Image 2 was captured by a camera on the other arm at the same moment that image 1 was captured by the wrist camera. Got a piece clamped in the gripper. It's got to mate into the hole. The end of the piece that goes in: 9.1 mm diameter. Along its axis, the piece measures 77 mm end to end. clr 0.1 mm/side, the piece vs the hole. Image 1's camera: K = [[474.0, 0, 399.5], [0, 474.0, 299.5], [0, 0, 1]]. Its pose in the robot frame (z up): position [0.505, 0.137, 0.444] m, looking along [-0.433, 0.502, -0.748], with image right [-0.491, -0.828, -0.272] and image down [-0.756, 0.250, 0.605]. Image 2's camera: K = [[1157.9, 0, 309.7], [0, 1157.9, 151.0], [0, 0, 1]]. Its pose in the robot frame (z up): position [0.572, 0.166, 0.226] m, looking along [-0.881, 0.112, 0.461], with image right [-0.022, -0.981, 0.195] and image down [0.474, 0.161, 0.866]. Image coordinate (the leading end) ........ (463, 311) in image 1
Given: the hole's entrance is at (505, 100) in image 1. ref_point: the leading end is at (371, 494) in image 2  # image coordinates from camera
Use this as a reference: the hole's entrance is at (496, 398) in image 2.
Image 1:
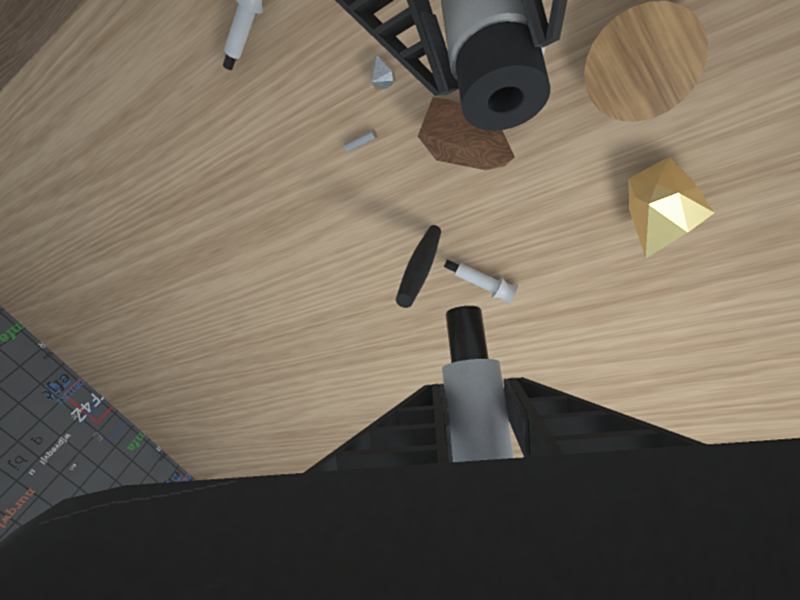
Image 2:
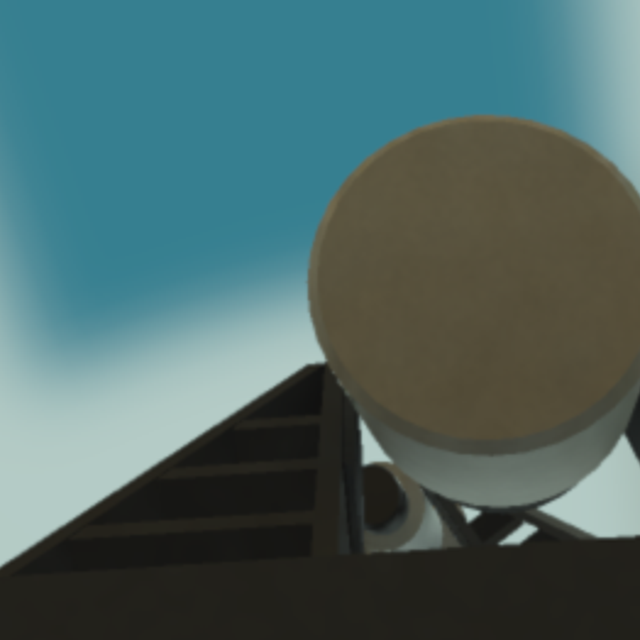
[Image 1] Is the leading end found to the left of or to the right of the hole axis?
Left

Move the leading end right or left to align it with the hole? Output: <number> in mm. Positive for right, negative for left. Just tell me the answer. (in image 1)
+18.8

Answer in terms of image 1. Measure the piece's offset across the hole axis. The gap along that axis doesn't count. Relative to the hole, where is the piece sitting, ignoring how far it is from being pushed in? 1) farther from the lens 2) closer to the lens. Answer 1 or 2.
1

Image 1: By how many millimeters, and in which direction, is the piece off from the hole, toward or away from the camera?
7.5 mm away from the camera

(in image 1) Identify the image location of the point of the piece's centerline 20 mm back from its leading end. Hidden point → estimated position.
(473, 391)

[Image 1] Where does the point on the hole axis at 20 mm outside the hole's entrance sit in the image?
(517, 163)

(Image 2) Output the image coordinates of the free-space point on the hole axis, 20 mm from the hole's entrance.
(501, 435)

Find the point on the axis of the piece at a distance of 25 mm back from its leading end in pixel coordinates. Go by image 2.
(388, 513)

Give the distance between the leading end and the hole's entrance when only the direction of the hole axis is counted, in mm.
54.5

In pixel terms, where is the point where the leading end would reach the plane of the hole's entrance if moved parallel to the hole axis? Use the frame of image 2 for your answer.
(308, 418)

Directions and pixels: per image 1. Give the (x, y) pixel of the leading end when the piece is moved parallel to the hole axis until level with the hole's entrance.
(441, 134)
